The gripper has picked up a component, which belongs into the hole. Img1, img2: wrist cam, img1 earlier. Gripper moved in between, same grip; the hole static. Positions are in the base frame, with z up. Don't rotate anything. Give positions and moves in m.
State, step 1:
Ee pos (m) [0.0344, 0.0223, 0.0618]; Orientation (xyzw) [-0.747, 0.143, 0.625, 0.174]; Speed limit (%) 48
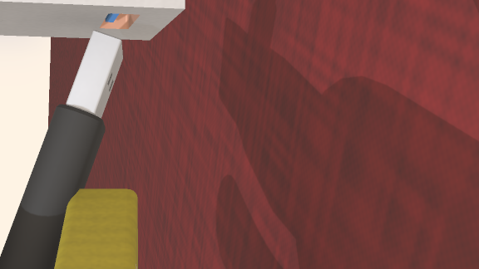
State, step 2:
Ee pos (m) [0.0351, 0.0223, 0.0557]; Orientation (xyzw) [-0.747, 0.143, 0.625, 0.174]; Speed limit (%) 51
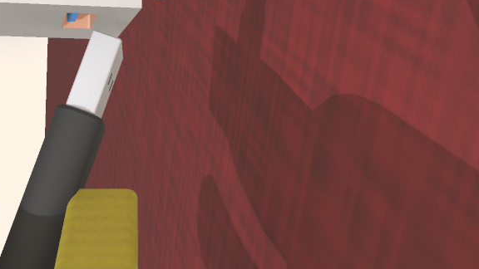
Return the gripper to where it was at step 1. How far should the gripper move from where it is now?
[-0.0007, 0.0000, 0.0061]
